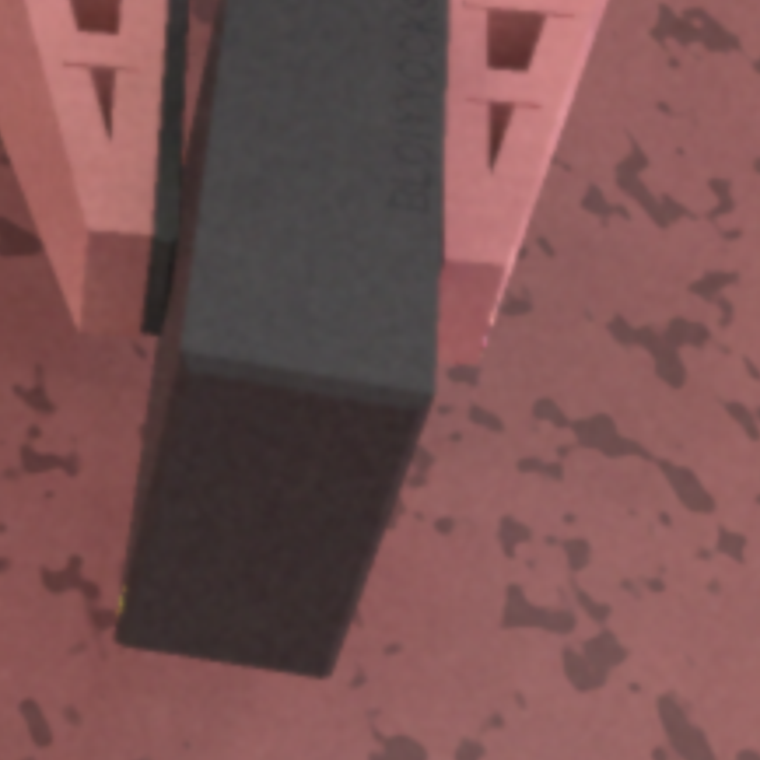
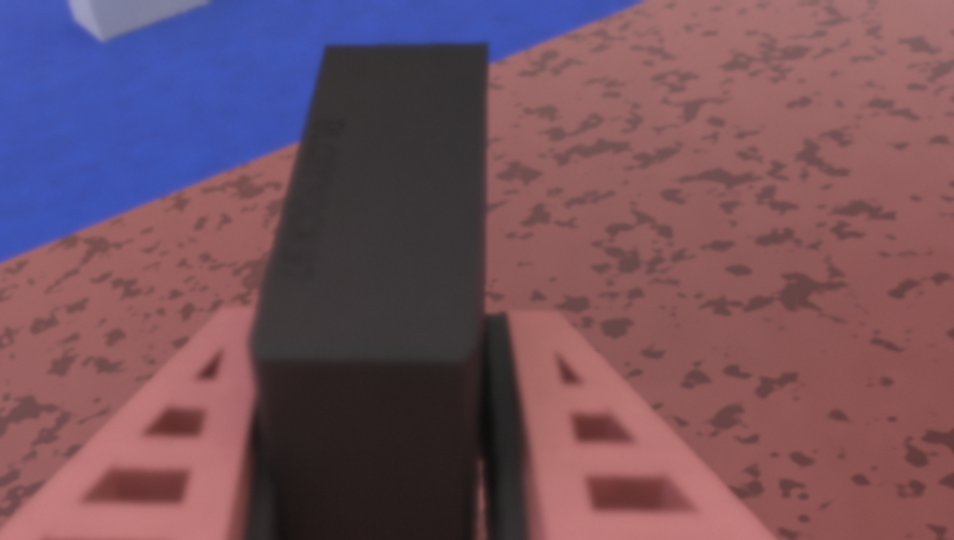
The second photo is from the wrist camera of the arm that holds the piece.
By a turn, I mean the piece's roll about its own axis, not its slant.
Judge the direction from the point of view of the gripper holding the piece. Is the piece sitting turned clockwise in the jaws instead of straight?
no
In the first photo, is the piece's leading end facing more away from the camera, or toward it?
toward
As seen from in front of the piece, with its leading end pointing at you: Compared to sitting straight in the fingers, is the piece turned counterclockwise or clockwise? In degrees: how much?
3° clockwise
